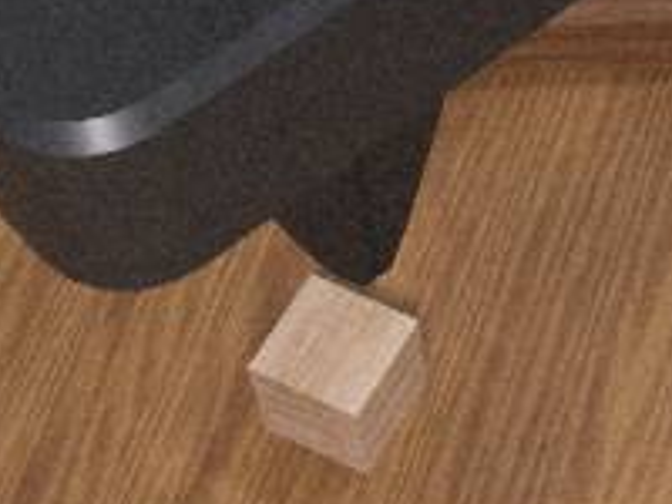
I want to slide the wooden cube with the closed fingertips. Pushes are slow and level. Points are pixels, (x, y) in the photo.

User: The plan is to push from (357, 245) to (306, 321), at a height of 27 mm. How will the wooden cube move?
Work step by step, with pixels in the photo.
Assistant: In the photo, it goes mostly down.
The center of mass is at (340, 375). Projected to the push's height, it's at (337, 360).
The push's line passes left of the center of mass.
Pushing down, left of the center of mass, turns it counterclockwise.
Answer: It slides, and turns counterclockwise by about 35° (seen from above).
